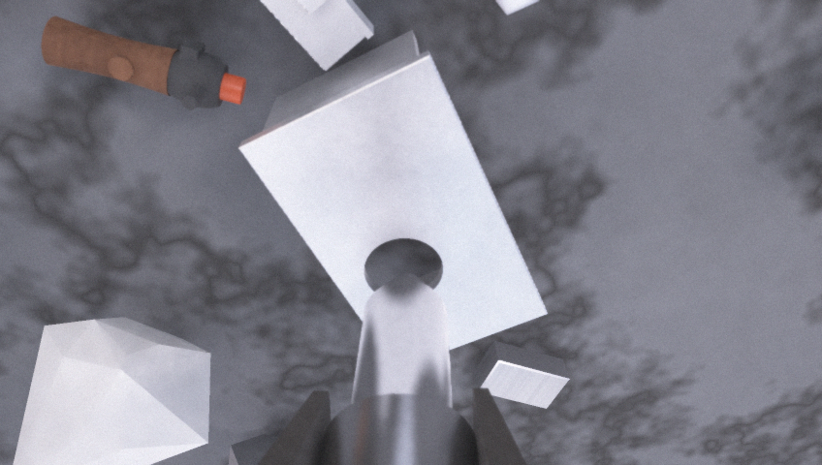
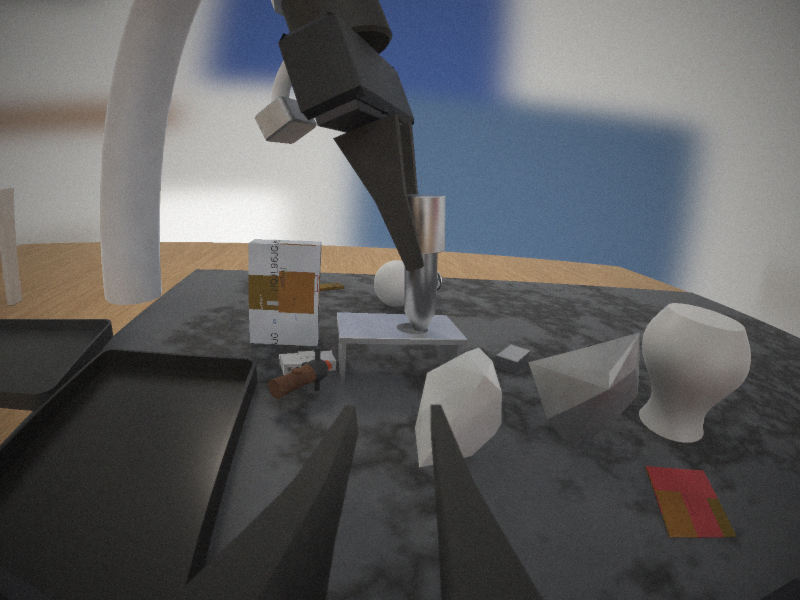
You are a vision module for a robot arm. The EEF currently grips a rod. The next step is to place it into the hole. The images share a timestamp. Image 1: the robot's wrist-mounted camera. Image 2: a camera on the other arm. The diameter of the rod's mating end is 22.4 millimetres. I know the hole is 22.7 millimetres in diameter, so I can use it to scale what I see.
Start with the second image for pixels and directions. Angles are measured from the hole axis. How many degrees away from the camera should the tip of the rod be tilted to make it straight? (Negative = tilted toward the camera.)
-2.8°
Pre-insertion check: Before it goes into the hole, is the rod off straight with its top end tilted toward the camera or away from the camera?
Its top end is tilted 2.8° toward the camera.
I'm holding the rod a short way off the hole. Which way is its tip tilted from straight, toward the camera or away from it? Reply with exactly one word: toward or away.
away
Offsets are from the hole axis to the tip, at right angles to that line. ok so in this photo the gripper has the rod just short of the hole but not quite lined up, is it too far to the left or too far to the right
too far to the right
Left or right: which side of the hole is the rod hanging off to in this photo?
right
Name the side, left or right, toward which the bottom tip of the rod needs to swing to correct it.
left
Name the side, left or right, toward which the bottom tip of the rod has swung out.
right
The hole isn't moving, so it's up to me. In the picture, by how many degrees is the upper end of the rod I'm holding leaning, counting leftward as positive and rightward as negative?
4.7°
